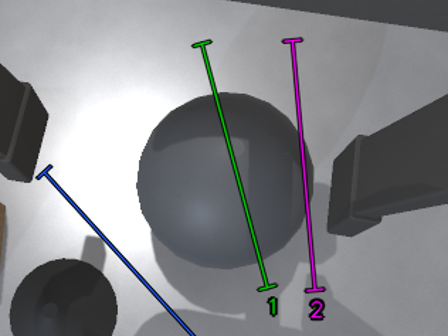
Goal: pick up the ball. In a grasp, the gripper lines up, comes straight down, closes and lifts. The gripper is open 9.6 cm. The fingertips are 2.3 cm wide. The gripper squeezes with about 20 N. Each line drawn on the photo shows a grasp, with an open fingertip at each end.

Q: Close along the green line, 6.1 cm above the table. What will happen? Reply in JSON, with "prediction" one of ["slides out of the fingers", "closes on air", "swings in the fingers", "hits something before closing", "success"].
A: {"prediction": "slides out of the fingers"}
